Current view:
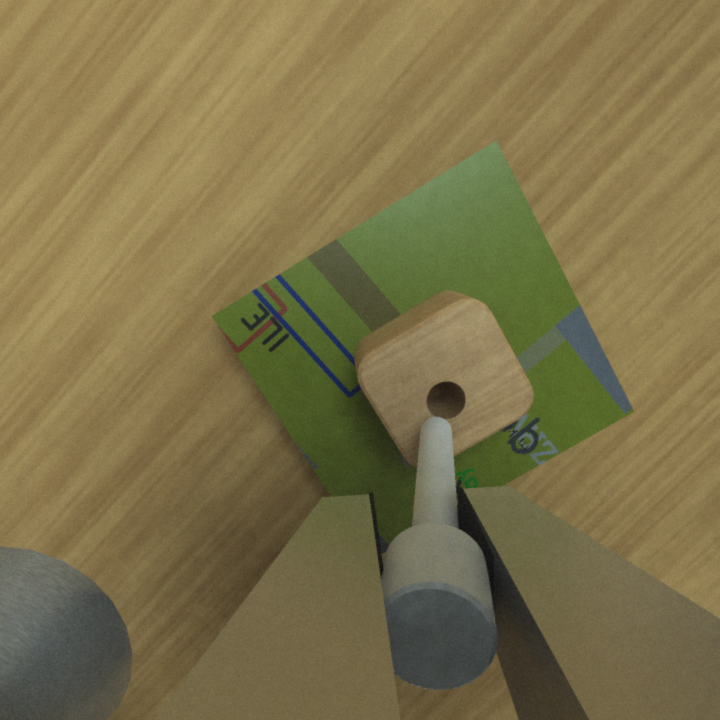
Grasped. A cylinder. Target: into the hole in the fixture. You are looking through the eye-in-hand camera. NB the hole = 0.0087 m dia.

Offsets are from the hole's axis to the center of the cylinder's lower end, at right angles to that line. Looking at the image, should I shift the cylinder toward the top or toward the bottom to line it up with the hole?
Shift it toward the top of the image.
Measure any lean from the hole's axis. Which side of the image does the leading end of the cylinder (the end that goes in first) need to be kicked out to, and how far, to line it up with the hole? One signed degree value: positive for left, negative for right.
10°
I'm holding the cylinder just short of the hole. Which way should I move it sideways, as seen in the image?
Right.
